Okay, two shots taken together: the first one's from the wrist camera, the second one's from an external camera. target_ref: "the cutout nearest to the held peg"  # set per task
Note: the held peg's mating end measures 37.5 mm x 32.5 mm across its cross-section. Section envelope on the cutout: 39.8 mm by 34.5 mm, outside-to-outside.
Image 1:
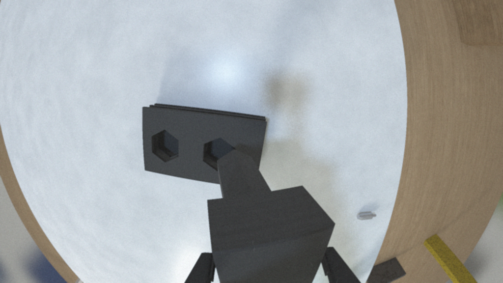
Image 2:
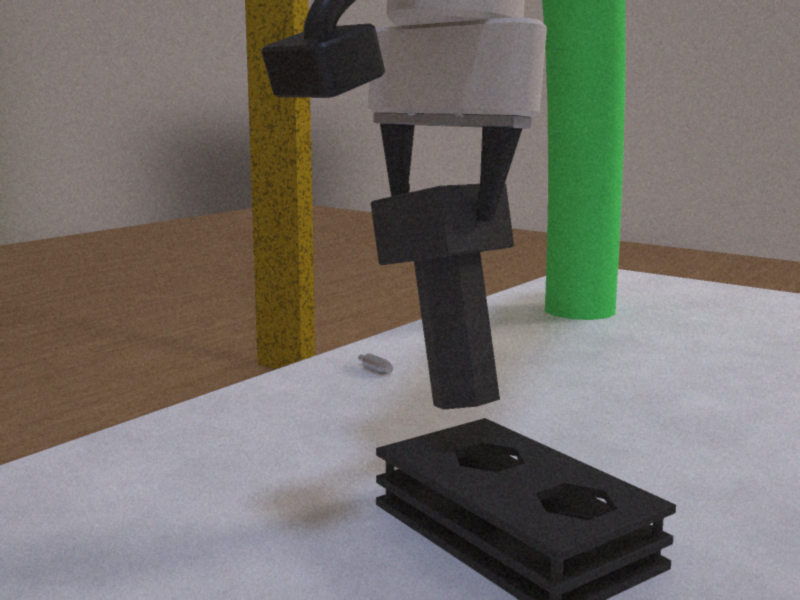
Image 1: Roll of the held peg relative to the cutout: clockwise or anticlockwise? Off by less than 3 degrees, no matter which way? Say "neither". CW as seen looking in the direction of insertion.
Anticlockwise
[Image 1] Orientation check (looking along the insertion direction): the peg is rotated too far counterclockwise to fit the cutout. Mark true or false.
True
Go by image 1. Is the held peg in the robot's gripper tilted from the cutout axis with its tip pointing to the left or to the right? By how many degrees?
Left, 14 degrees
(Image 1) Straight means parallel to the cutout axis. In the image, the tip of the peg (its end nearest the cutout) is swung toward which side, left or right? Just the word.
left
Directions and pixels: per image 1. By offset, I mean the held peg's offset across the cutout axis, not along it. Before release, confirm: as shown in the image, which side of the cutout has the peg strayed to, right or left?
Right
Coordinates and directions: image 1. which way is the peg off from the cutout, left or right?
right
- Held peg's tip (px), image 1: (234, 167)
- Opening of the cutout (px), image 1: (218, 154)
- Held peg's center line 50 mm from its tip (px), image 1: (245, 198)
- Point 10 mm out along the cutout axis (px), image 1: (217, 158)
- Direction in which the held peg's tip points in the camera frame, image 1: [-0.23, -0.33, 0.91]
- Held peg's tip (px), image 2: (466, 402)
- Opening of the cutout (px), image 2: (489, 457)
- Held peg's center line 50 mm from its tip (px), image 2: (454, 312)
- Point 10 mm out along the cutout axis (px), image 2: (489, 439)
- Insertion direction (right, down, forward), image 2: [0.00, 0.97, 0.24]
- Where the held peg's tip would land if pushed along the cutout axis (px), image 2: (465, 445)
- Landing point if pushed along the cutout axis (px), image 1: (236, 157)
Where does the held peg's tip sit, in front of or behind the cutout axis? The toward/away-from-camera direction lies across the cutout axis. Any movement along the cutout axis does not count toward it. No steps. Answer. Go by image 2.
Behind
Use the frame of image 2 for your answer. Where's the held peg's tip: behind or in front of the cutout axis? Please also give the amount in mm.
Behind, 15.0 mm
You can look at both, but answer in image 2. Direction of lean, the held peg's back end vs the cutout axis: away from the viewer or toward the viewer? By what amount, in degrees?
Away, 11 degrees
